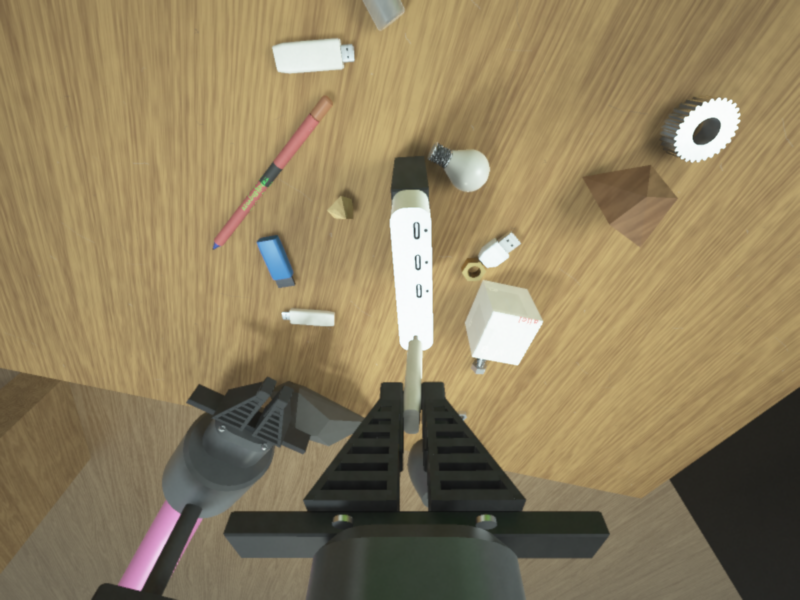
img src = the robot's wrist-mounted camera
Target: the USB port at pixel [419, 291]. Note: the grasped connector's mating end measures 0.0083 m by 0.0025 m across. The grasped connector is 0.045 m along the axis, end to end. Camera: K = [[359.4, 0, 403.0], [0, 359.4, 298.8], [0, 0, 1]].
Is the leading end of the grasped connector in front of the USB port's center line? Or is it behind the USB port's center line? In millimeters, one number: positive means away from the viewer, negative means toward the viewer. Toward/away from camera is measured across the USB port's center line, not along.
+5

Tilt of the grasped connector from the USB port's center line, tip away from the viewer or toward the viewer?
Away

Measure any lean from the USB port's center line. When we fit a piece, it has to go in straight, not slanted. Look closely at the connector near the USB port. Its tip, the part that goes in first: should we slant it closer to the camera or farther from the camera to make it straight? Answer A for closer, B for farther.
A

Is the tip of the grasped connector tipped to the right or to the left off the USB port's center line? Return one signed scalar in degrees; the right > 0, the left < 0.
+3

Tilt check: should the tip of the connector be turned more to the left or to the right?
left

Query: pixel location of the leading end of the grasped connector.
(415, 341)

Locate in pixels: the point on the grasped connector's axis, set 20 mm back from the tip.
(414, 372)

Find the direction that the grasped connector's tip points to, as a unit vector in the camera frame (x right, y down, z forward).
[0.06, -0.52, 0.85]

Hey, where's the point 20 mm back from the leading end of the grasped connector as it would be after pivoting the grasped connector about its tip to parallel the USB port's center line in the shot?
(416, 375)

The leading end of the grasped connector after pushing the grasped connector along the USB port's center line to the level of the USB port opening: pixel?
(414, 300)
